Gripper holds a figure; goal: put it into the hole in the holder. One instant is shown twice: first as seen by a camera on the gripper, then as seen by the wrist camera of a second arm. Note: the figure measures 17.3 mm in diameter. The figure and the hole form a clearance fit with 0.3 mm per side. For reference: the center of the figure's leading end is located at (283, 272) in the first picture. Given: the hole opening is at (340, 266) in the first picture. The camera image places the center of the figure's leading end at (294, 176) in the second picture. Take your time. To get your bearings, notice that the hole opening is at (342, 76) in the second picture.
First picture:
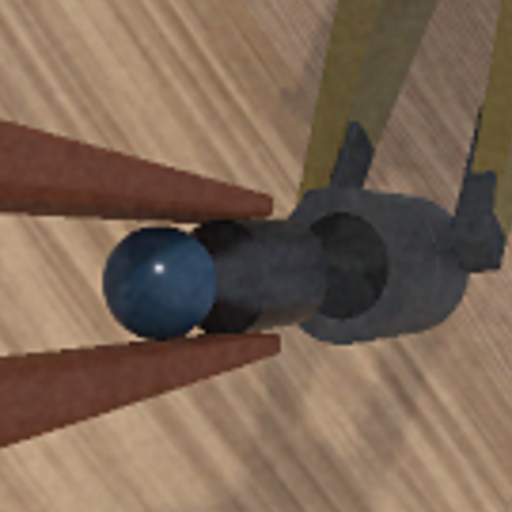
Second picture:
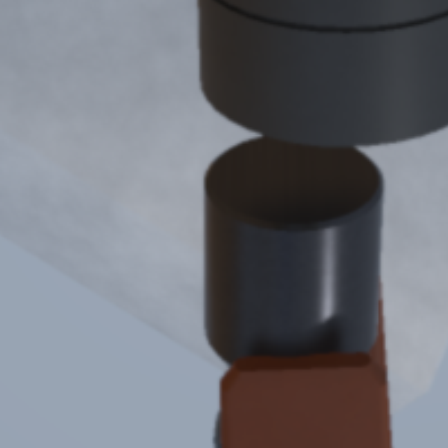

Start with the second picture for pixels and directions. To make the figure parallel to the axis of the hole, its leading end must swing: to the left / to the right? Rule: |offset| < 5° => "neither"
neither
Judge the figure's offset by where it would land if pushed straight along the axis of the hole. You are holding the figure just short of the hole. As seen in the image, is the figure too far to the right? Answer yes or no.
No
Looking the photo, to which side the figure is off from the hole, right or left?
Left
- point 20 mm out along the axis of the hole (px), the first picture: (278, 267)
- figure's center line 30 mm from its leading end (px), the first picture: (166, 282)
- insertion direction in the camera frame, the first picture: [0.42, 0.01, 0.91]
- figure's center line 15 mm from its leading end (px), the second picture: (291, 305)
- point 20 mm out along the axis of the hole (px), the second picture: (341, 259)
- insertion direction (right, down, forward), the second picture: [0.01, -0.90, -0.43]
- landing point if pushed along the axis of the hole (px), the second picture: (293, 73)
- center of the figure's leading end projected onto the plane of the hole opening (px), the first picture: (316, 271)
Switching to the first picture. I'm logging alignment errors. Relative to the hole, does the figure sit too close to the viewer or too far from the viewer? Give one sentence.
It sits too far from the viewer.
